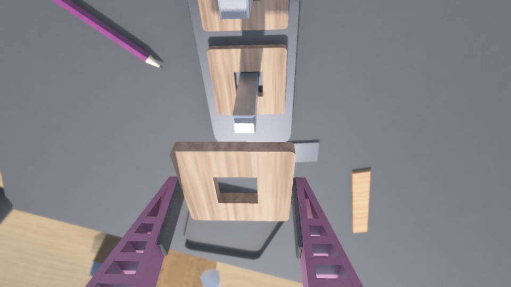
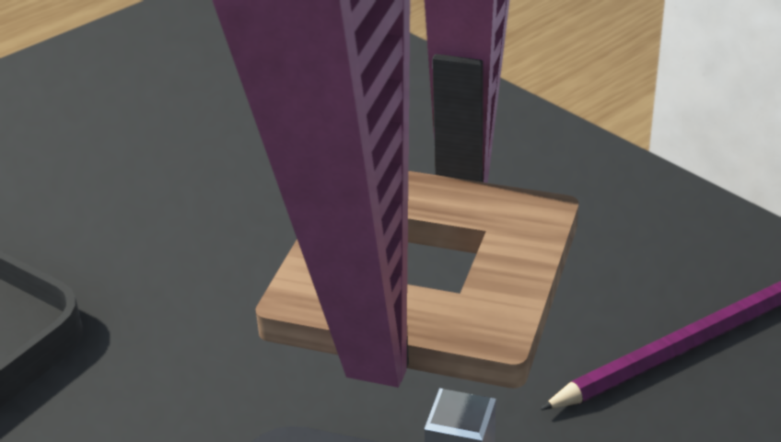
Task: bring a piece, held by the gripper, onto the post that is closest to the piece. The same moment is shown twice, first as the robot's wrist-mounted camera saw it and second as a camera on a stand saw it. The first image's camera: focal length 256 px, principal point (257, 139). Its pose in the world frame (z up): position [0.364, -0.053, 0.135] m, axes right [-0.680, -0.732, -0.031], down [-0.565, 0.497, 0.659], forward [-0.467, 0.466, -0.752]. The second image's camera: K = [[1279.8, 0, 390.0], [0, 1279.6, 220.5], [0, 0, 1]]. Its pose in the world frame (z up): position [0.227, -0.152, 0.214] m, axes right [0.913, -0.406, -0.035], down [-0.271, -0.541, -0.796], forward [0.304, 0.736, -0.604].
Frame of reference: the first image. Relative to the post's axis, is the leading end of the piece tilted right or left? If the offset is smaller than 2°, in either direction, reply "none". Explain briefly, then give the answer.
Leading end at (237, 180)
10 mm back along its center line: (235, 198)
If it were straight, that would be at (235, 198)
The difference has a component of 0.1 px right
At about 2.28 px/mm, that's 0.1 / 2.28 = 0.0 mm
Its rear end leans asin(0.0 / 10) = 0° that way
So: none
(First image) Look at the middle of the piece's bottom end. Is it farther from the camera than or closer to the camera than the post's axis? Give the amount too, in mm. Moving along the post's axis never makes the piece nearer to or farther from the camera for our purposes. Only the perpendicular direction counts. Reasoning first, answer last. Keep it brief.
The first image: leading end at (237, 180), post at (244, 125)
The second image: leading end at (425, 277), post at (460, 410)
Let g be the gap along the axis, d the offset away from the first image's camera, and s the offset to the right in the first image
s ≈ -0.1 mm
In the first image it looks 26.0 mm out along the axis: 0.62 g + 0.78 d = 26.0
In the second image it looks -6.7 mm across the axis (right is positive): -0.92 d - 0.4 s = -6.7
Solving: g = 32.7 mm, d = 7.3 mm
So: 7.3 mm farther
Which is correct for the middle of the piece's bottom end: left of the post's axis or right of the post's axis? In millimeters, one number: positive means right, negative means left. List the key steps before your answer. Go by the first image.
Leading end at (237, 180), post at (244, 125)
Gap along the axis ≈ 32.6 mm
Pushed straight on, it lands at (242, 135)
Its miss has a component of 0.2 px left
Scale that way ≈ 1.81 px/mm
Offset = 0.2 / 1.81 = 0.1 mm
So: -0.1
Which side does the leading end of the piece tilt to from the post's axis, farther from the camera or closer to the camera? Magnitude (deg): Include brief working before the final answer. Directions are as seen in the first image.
Leading end at (237, 180)
10 mm back along its center line: (235, 198)
If it were straight, that would be at (235, 198)
The difference has a component of 0.0 px farther from the camera
At about 1.36 px/mm, that's 0.0 / 1.36 = 0.0 mm
Its rear end leans asin(0.0 / 10) = 0° that way
So: 0°
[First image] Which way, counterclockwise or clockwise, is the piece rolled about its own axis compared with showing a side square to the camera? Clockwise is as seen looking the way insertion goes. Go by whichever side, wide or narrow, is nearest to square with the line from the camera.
counterclockwise
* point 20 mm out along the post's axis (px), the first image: (241, 150)
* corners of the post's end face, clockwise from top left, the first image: (234, 118), (253, 117), (253, 132), (235, 132)
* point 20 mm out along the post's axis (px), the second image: (460, 337)
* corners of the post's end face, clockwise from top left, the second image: (442, 388), (490, 397), (478, 432), (430, 423)
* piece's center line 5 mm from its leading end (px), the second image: (424, 257)
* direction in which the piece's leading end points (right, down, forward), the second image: [0.04, 0.79, 0.61]
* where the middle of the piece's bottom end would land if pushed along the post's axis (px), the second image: (428, 399)
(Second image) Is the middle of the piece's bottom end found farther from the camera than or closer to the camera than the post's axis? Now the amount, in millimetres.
3.2 mm farther
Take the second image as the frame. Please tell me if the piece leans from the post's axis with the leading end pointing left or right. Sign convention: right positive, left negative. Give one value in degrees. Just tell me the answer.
0
